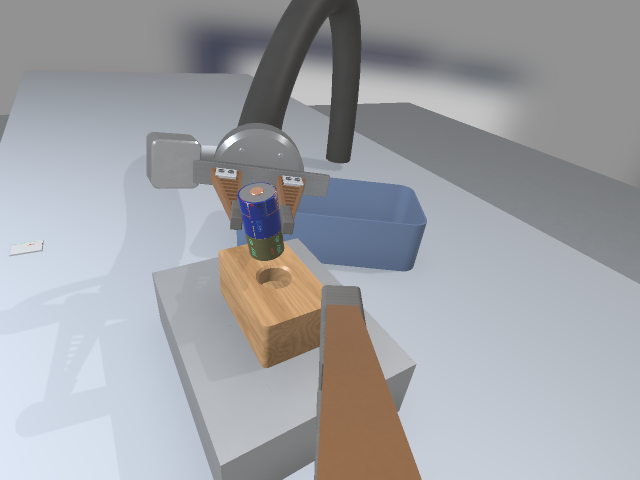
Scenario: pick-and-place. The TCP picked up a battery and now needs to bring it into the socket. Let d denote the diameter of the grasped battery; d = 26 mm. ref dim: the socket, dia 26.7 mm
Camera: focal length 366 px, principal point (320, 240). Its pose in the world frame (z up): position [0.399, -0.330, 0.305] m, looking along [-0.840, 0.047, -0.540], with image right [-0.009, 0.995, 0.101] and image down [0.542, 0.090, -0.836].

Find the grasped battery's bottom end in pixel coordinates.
(266, 249)
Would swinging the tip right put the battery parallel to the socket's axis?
No
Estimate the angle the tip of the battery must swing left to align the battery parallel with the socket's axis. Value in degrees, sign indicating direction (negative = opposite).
9
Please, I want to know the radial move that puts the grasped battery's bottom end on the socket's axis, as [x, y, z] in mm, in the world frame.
[-3.3, 6.8, 0.0]
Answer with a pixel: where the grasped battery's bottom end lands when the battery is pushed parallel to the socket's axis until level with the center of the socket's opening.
(266, 278)
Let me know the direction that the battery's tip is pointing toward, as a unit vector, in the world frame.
[-0.12, 0.14, -0.98]
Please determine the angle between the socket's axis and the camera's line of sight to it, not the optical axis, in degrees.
51
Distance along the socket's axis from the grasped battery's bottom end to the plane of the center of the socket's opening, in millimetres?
27.2 mm
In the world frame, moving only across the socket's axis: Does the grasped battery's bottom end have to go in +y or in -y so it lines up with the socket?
+y
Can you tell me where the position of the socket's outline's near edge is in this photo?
(275, 287)
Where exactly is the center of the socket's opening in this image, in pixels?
(275, 276)
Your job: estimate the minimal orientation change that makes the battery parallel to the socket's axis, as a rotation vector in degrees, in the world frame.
[-8, -7, 0]
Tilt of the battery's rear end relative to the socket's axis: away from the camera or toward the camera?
Toward
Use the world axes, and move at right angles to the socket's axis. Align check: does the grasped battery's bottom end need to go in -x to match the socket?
Yes
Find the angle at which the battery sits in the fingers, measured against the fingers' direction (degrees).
99
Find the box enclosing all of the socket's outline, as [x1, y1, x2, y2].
[258, 265, 292, 287]
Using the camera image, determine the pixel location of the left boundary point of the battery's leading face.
(249, 250)
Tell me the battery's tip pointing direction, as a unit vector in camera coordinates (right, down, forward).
[0.04, 0.77, 0.64]
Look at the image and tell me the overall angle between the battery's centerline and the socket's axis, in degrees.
10
